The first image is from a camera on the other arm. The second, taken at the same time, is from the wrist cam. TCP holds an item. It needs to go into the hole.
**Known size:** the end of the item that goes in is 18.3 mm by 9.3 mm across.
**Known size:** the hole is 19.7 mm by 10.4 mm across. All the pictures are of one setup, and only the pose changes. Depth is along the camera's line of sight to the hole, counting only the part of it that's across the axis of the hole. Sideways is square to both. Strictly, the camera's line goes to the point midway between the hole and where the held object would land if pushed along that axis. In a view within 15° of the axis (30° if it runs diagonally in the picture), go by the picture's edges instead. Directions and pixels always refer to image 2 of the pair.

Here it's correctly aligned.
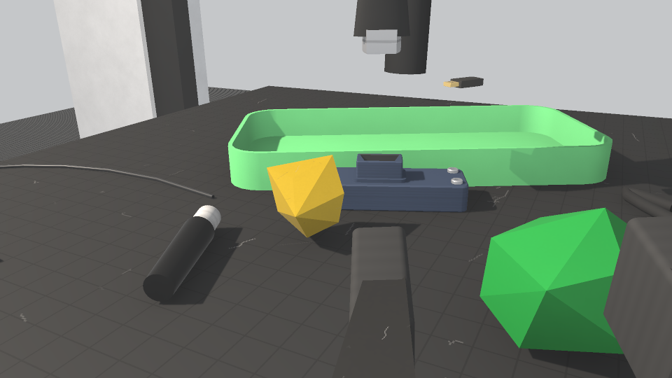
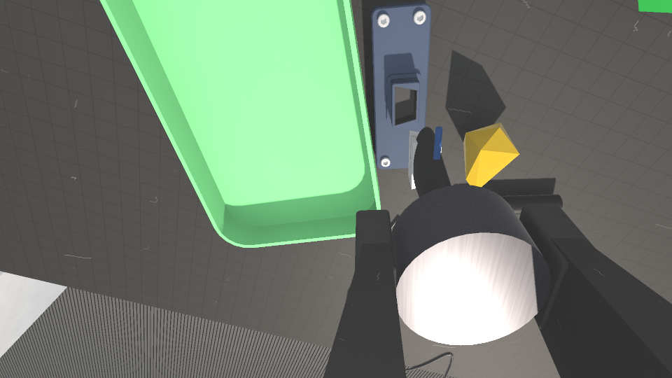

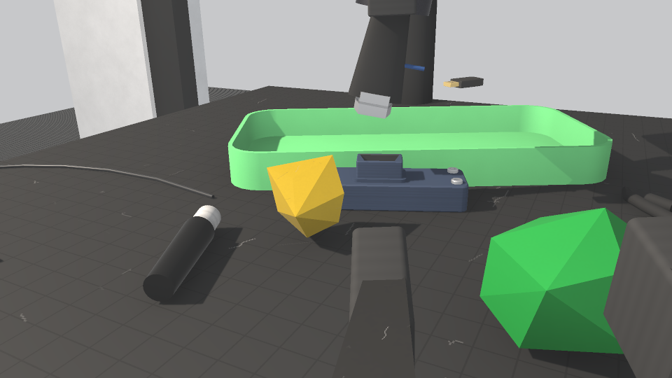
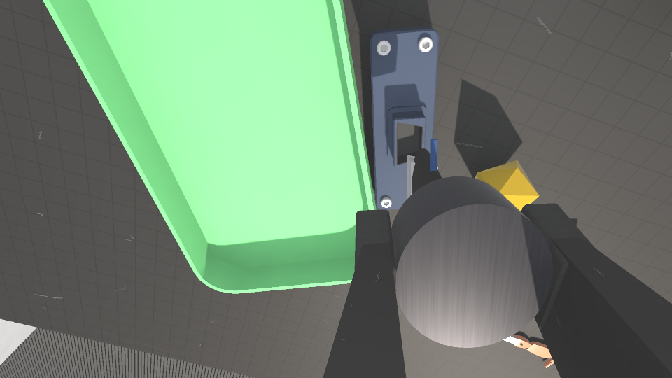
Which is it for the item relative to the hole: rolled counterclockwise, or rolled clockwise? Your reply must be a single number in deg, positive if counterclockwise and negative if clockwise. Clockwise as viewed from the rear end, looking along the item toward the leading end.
0
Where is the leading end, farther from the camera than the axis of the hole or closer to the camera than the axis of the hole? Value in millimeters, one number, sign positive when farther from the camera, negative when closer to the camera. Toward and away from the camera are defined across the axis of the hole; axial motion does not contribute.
4.4
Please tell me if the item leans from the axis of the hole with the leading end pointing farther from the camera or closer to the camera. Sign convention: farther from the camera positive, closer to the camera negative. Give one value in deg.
10
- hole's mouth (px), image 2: (409, 143)

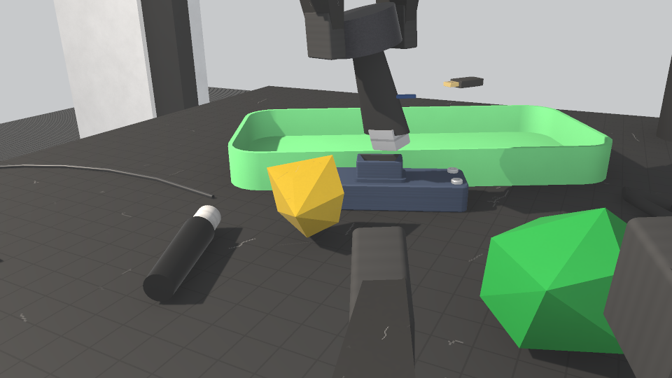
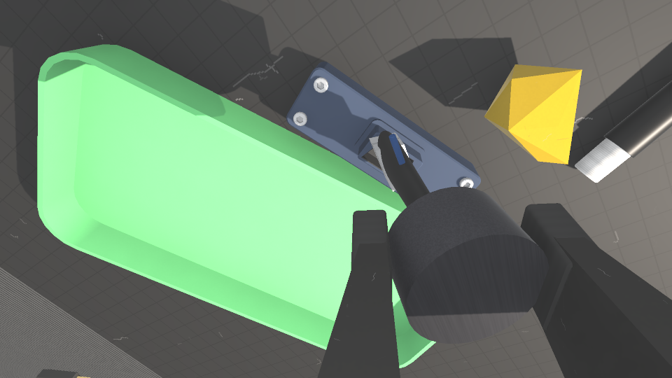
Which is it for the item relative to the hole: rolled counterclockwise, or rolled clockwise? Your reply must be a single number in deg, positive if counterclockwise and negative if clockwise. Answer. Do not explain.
-34
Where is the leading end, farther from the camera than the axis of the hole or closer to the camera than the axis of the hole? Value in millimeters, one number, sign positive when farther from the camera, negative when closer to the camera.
-7.0
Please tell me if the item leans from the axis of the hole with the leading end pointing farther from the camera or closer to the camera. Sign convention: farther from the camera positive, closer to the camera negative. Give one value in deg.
-4
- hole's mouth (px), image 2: (390, 160)

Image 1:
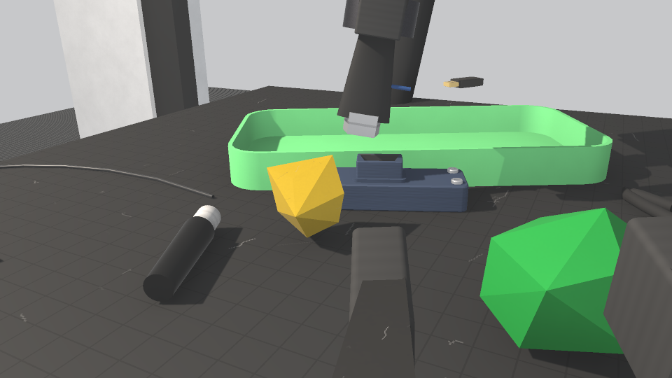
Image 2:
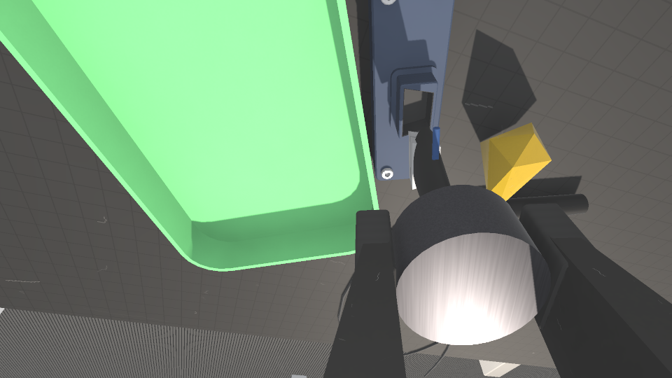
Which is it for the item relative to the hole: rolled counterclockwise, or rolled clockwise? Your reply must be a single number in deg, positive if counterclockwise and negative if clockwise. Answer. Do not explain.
2
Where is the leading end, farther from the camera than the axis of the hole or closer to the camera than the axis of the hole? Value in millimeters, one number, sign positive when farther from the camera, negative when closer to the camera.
8.9
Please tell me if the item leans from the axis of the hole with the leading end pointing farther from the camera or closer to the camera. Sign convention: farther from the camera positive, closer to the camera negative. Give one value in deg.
10
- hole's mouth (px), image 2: (417, 112)

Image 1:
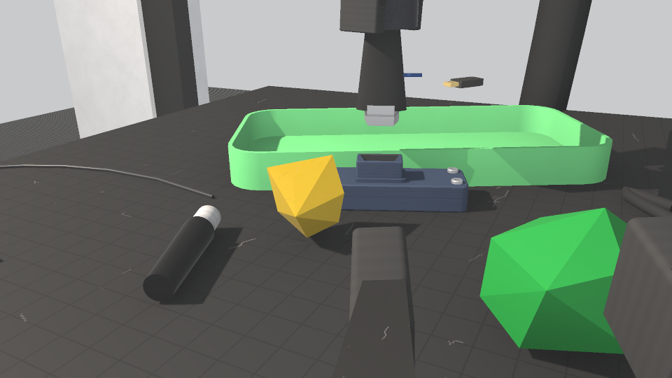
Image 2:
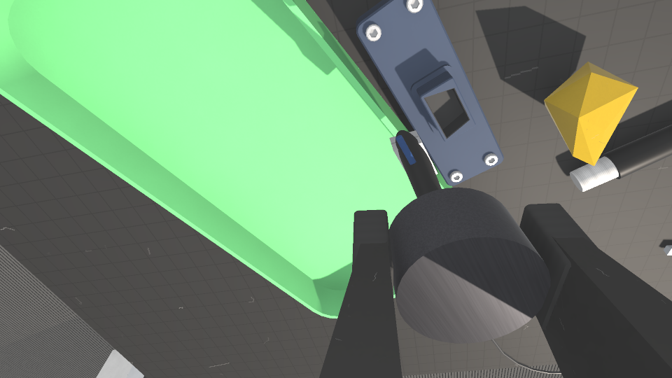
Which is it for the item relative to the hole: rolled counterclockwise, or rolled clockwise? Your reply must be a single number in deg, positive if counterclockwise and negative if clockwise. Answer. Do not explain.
-3
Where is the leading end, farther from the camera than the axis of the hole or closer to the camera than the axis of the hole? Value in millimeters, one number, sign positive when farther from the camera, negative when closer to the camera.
1.0
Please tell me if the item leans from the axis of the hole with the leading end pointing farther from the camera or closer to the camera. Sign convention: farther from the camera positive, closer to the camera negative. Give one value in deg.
0
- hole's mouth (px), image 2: (448, 111)

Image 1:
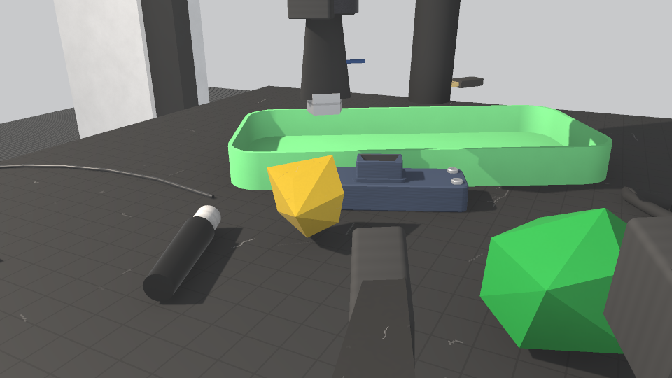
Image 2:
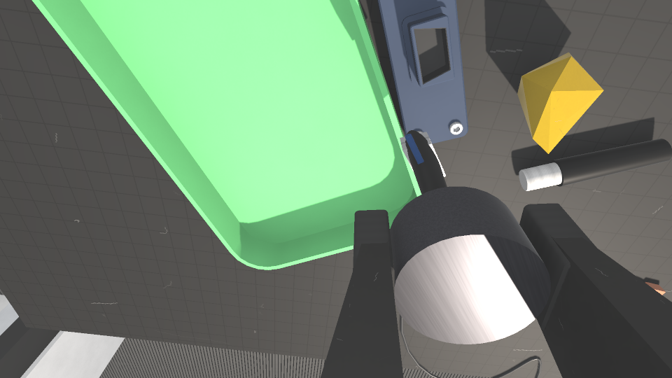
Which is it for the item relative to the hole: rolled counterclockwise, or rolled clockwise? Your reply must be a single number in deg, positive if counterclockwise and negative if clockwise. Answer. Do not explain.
13
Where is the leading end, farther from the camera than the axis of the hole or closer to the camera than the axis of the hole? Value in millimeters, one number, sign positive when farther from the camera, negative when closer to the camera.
23.5
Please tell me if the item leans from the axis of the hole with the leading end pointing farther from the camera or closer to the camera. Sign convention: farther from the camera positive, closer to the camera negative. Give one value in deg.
0
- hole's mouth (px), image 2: (433, 53)
